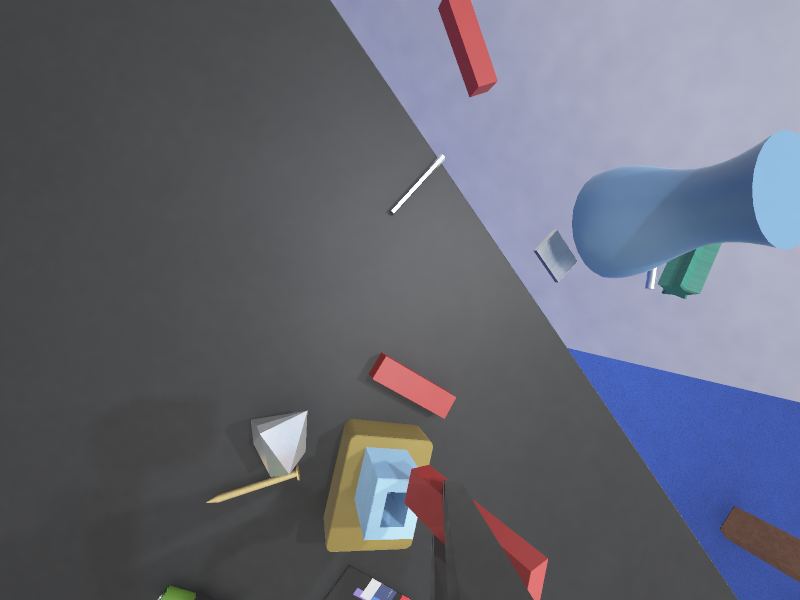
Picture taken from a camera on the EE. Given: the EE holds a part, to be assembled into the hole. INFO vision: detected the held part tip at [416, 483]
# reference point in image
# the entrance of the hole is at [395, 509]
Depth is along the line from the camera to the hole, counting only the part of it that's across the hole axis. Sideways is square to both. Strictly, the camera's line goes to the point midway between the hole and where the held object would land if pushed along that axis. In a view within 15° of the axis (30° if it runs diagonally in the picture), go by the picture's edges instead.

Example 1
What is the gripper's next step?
Tilt the part's back end 16° left and 12° towards the camera, pivoting on its tip. Shift the part 15.2 mm left and 12.7 mm away from the camera. Then guide it straight in.

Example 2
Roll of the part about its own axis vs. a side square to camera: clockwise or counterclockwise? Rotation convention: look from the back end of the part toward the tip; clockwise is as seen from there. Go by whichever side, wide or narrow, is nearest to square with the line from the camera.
Counterclockwise

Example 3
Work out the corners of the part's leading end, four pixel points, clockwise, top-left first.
[411, 468], [428, 464], [422, 497], [404, 503]

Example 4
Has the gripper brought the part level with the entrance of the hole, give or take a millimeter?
No

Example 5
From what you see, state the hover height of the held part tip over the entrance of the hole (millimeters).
8.0 mm

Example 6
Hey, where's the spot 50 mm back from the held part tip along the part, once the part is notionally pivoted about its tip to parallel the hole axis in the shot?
[467, 572]

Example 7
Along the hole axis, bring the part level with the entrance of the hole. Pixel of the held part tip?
[411, 473]
